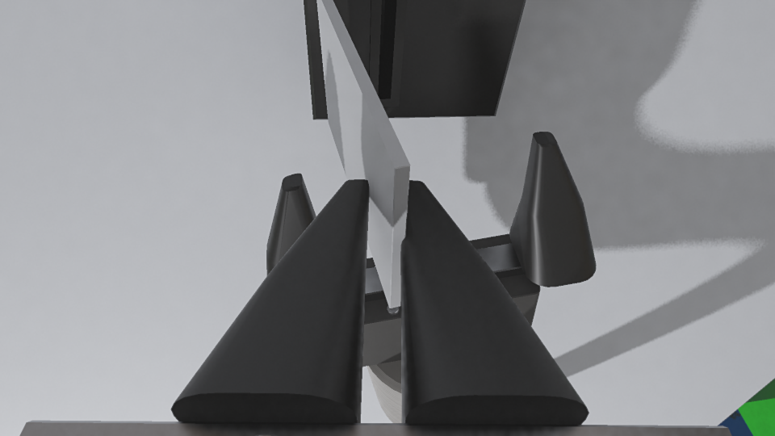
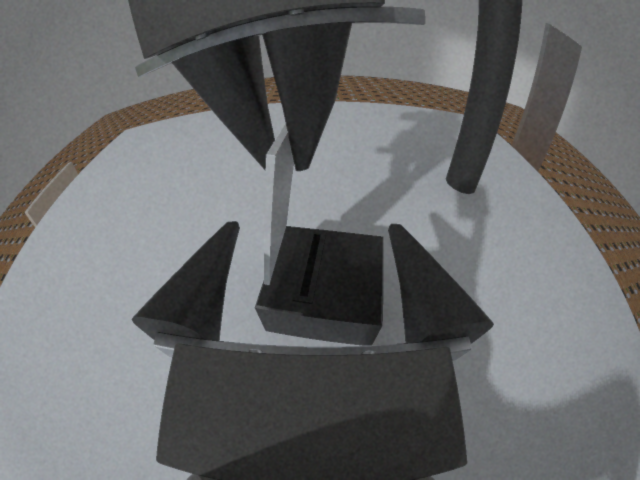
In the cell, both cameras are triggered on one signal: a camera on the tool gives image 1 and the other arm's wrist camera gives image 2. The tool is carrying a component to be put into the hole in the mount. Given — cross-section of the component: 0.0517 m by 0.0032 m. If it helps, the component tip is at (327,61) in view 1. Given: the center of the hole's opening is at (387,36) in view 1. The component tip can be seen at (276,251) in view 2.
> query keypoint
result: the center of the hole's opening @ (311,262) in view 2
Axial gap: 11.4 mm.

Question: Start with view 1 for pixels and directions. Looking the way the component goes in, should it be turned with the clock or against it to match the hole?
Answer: With it

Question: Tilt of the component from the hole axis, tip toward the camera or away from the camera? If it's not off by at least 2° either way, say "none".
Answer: none

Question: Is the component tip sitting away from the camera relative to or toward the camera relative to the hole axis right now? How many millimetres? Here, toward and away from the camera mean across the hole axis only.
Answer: away, 0.8 mm

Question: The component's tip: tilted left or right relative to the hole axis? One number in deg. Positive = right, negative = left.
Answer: -9.9

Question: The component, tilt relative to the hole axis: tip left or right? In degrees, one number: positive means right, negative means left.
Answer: -9.9

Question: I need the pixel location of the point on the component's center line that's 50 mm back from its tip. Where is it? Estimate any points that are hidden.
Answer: (361,151)

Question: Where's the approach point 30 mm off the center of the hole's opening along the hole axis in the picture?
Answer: (397,81)

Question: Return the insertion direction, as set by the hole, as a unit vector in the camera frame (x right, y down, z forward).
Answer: [-0.11, -0.74, 0.66]

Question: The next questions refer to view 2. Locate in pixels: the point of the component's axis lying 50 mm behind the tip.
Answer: (280,191)

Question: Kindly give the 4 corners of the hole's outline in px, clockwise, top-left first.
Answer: (313,233), (320,234), (307,296), (299,295)

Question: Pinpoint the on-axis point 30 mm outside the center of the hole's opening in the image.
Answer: (309,231)

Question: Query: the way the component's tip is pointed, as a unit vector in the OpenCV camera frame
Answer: [-0.16, 0.64, 0.75]

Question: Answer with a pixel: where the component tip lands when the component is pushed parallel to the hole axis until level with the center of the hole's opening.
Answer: (278,262)

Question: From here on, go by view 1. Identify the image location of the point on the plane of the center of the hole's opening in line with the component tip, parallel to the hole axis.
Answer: (326,45)
